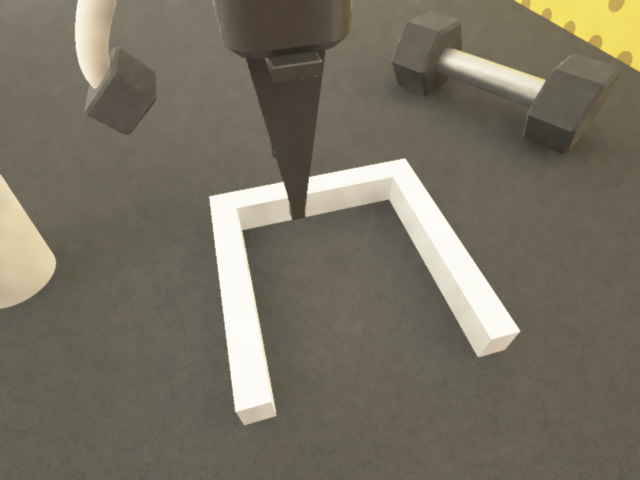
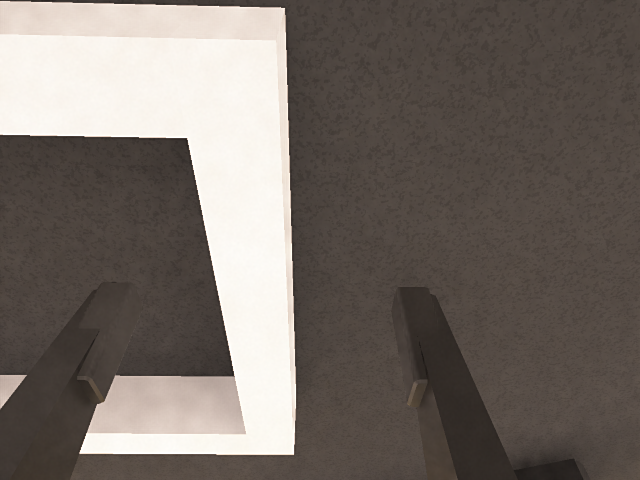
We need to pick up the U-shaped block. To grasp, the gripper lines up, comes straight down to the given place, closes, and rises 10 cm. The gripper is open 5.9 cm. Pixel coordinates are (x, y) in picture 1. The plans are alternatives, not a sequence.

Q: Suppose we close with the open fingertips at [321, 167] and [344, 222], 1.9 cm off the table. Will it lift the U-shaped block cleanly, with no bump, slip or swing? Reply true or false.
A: true

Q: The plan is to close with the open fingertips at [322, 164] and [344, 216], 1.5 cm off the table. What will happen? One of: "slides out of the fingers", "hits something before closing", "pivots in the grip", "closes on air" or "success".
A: success

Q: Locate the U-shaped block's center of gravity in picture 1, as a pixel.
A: [332, 243]

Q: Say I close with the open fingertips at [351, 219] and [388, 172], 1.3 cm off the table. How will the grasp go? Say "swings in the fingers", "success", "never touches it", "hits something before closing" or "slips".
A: hits something before closing

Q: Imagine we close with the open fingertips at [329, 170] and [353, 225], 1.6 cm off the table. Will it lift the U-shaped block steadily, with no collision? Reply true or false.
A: true

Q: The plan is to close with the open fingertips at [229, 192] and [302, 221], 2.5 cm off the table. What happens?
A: The fingers miss it, and close on air.

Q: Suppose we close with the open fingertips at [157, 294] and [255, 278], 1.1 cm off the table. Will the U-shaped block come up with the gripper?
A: Yes

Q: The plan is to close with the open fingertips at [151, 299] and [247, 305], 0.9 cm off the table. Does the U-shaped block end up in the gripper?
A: No.
